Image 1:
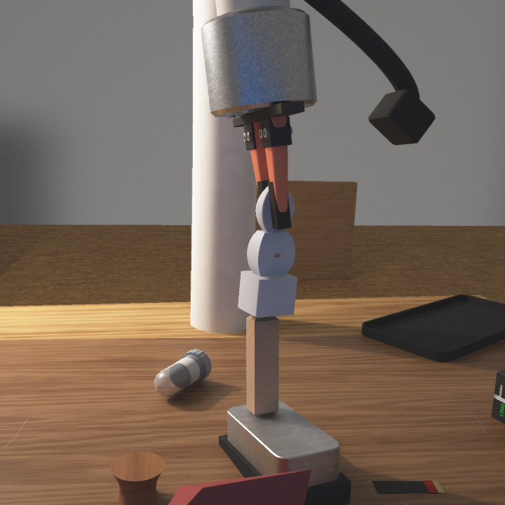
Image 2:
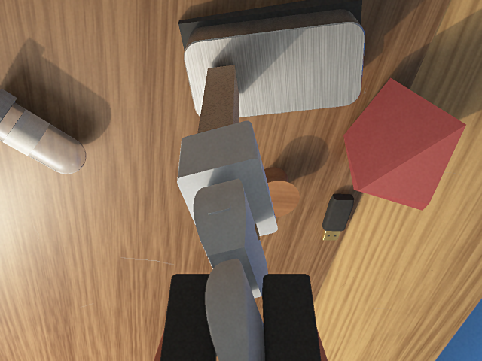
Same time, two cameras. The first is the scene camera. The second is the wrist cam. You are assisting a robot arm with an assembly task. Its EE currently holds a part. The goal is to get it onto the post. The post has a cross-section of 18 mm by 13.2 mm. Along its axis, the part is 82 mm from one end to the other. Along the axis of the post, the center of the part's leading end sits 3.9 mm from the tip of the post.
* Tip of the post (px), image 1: (262, 315)
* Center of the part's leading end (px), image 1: (265, 311)
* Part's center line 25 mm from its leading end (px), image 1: (269, 274)
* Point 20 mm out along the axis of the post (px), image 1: (262, 286)
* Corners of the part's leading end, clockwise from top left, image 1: (236, 307), (274, 304), (294, 314), (256, 317)
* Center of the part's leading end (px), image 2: (226, 164)
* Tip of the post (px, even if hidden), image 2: (218, 160)
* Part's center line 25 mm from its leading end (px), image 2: (230, 207)
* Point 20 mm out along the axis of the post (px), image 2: (215, 195)
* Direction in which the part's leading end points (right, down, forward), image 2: [-0.07, -0.57, 0.82]
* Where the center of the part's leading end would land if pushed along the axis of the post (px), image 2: (226, 157)
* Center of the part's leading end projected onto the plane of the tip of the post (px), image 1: (265, 316)
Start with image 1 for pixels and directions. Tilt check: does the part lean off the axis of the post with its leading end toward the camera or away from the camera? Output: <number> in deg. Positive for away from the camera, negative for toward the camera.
3
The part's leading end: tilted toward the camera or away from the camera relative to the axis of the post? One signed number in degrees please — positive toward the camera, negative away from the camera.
-3
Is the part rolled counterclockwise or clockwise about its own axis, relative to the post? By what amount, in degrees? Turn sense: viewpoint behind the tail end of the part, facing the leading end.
Counterclockwise, 7°
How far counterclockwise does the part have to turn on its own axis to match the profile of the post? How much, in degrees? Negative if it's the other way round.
-7
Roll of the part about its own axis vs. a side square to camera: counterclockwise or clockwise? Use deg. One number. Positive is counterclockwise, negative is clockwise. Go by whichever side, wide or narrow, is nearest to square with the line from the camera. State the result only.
34
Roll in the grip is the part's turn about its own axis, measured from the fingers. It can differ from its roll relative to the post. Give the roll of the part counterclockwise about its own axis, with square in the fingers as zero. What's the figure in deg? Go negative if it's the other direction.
14
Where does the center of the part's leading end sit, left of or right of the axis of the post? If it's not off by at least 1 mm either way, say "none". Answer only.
Right
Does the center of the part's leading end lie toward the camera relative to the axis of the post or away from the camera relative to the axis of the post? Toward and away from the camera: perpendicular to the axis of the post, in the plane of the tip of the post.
Toward
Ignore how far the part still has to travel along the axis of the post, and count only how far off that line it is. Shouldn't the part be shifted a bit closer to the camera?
No
